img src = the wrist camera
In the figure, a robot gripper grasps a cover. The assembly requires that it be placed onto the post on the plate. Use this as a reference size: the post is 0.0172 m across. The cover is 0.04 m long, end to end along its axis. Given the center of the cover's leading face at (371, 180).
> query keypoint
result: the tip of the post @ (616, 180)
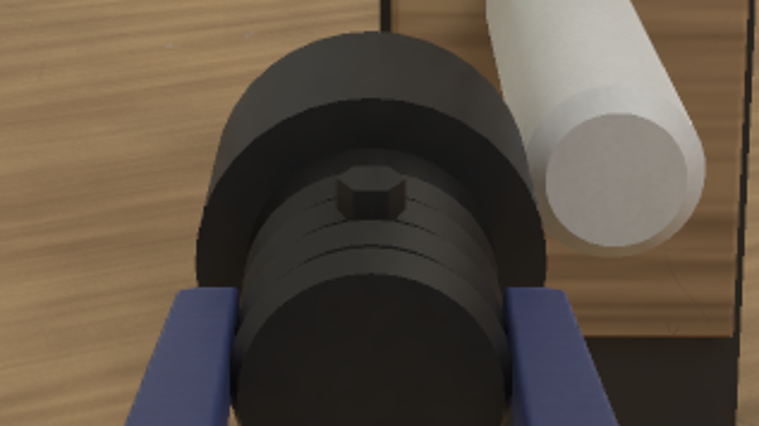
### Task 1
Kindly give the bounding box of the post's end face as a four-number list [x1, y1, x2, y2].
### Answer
[546, 113, 687, 246]
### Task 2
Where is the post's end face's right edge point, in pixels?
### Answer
(686, 168)
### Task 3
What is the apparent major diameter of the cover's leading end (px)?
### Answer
313
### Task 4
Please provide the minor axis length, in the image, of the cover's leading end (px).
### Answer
293
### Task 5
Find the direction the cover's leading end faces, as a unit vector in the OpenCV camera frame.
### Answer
[0.00, -0.21, 0.98]
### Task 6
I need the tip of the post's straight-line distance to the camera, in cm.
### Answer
16.8 cm
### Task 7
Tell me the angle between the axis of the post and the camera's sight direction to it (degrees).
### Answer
24
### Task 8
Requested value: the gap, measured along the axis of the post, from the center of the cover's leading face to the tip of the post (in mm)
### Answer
1.6
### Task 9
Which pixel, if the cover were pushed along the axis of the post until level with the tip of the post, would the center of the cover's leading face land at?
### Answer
(371, 173)
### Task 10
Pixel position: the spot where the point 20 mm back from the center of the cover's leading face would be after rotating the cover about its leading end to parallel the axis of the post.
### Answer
(371, 275)
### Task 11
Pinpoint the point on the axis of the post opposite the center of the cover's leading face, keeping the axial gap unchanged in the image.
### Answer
(618, 187)
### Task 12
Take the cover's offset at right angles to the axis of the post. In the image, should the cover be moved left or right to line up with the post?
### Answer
Right
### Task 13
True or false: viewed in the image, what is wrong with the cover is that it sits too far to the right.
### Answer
False
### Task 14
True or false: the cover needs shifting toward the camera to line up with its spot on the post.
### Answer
False
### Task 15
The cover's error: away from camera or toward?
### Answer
Toward the camera.
